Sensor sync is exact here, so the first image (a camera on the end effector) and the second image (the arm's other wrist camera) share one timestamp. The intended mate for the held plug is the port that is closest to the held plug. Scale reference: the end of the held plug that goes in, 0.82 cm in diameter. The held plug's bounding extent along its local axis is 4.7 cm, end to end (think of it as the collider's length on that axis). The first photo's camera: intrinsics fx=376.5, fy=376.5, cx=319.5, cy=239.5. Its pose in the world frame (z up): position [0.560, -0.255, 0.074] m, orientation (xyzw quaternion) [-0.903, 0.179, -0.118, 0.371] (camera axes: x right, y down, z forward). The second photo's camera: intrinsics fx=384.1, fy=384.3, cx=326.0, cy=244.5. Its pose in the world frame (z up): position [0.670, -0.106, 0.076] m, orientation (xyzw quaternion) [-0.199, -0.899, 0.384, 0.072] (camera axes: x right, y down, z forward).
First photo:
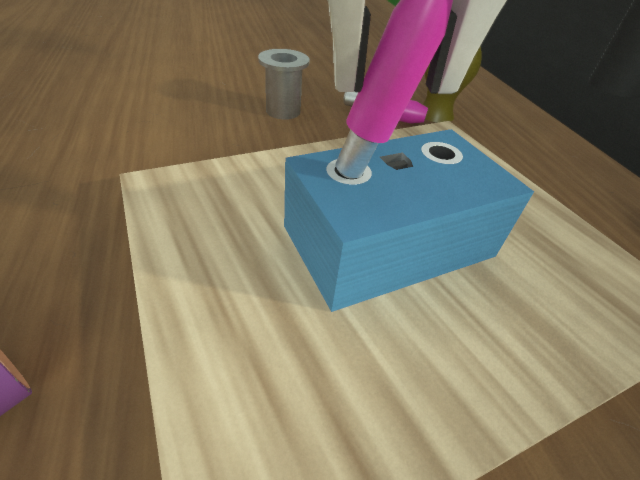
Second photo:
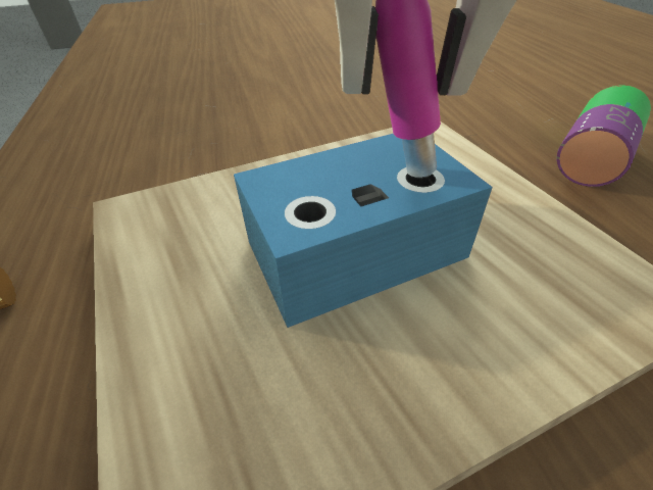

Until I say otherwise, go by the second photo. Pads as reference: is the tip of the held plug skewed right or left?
Right

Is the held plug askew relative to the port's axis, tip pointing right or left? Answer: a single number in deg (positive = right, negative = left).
14

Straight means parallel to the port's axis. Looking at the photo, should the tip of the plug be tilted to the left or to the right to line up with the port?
To the left.

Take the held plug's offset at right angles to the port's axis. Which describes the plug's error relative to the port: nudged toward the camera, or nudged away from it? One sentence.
It's nudged away from the camera.

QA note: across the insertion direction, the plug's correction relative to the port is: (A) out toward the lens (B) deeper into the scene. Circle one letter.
A
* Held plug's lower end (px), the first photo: (347, 171)
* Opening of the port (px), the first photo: (349, 170)
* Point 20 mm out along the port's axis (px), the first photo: (359, 103)
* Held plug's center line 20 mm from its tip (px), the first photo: (378, 107)
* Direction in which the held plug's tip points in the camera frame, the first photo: [-0.33, 0.67, 0.67]
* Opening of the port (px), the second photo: (420, 178)
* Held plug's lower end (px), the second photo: (422, 172)
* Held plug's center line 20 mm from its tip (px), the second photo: (413, 104)
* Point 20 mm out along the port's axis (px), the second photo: (432, 109)
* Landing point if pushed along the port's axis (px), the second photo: (421, 174)
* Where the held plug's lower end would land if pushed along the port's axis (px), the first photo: (347, 174)

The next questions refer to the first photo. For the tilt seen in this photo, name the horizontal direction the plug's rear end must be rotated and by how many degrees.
Left, 15°
